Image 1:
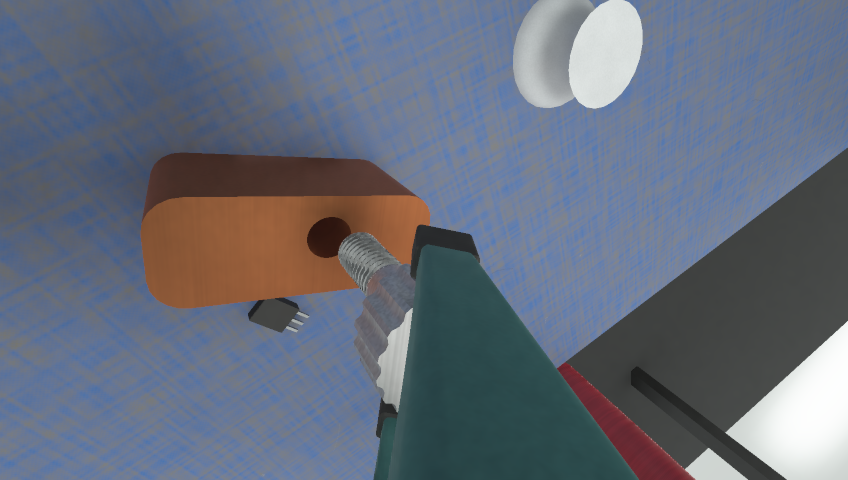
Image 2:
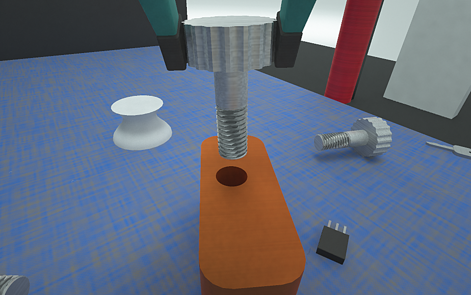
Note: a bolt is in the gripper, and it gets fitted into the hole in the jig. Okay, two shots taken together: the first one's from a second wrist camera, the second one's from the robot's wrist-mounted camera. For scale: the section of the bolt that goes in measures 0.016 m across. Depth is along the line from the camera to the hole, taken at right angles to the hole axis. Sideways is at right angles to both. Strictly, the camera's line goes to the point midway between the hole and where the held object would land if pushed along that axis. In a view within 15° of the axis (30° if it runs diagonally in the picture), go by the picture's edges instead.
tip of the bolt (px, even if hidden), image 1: (357, 250)
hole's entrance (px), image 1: (329, 237)
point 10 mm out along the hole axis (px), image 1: (337, 249)
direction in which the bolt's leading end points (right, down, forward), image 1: [-0.48, -0.37, 0.80]
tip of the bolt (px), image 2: (232, 152)
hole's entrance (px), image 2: (231, 175)
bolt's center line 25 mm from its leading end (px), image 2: (231, 110)
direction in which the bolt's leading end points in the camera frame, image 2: [0.02, 0.84, 0.54]
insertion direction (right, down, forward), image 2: [-0.03, 0.84, 0.54]
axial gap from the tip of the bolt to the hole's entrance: 10.1 mm
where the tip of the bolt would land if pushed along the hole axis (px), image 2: (232, 166)
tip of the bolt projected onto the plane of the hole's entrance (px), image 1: (349, 239)
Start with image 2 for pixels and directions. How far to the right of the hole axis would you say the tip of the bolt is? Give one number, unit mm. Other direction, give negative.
0.3
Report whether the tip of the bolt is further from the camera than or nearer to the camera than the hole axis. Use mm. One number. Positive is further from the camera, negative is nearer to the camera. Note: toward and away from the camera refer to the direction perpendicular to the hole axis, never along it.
7.9
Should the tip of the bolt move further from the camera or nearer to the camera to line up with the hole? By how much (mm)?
nearer, 7.9 mm
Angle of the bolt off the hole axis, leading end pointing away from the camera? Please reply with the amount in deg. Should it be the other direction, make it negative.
0
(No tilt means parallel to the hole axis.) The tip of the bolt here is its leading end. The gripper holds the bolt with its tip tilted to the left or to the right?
The tip is tilted to the right.
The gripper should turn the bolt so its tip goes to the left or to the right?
So the tip goes to the left.
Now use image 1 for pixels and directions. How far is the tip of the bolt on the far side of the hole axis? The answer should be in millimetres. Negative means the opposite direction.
5.5
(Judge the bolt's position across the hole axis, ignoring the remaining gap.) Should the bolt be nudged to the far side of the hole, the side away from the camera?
No
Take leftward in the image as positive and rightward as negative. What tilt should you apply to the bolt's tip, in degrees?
-2°
